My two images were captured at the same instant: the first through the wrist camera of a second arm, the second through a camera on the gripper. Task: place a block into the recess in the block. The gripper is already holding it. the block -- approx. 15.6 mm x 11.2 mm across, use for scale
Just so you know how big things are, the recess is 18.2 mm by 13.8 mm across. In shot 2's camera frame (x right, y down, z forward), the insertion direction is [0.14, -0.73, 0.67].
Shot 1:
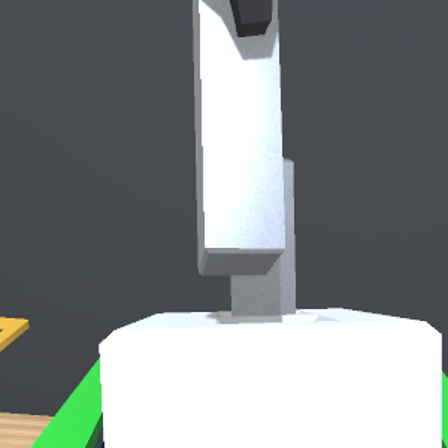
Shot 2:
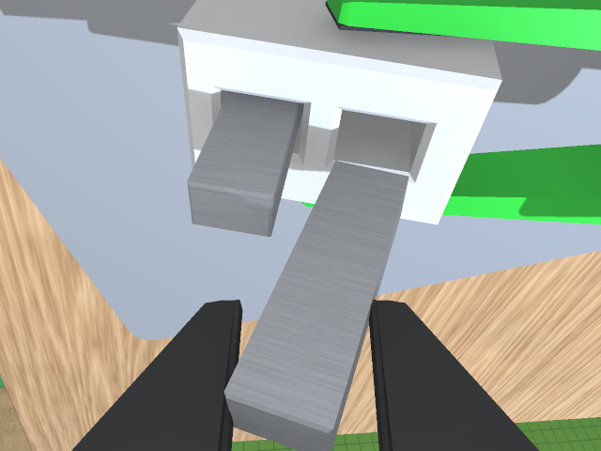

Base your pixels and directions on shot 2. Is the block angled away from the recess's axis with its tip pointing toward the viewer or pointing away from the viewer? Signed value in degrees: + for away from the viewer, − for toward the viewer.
2
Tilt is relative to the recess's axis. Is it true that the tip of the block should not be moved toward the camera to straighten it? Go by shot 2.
No
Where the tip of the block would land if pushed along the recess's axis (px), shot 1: (240, 319)
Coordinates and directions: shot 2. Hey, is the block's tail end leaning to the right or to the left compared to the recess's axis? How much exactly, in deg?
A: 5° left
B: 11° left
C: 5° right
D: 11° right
B
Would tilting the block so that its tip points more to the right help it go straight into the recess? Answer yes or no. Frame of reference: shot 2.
no
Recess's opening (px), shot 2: (377, 146)
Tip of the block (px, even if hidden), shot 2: (369, 187)
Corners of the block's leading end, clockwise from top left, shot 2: (338, 161), (406, 176), (399, 211), (336, 196)
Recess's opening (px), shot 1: (272, 319)
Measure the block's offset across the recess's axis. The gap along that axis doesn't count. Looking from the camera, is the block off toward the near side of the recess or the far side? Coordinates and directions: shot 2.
Far side
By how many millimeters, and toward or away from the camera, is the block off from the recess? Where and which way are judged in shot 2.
5 mm away from the camera.
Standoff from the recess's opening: 8 mm
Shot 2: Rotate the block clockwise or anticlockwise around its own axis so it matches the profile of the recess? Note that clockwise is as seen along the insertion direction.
Clockwise
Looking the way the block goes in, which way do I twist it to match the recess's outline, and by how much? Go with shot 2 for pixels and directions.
Clockwise, 5°
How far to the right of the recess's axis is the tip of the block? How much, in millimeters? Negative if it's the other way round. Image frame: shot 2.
-1
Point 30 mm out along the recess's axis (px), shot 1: (267, 112)
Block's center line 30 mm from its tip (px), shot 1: (233, 71)
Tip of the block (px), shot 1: (239, 265)
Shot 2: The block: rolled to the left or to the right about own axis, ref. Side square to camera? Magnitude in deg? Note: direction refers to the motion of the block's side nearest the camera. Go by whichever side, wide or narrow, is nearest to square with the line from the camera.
Left, 10°
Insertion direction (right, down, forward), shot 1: [0.03, 0.99, 0.11]
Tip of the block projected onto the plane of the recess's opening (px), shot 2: (371, 163)
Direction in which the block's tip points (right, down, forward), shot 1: [0.03, 1.00, -0.08]
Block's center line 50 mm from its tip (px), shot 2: (290, 395)
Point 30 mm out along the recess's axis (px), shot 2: (370, 249)
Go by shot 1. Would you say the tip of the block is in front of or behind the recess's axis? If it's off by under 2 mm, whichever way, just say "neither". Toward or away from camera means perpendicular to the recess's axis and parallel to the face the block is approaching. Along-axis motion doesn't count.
neither
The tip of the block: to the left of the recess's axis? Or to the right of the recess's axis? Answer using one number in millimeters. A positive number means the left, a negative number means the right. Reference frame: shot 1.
5
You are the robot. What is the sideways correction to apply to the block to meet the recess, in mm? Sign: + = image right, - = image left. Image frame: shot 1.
+5 mm
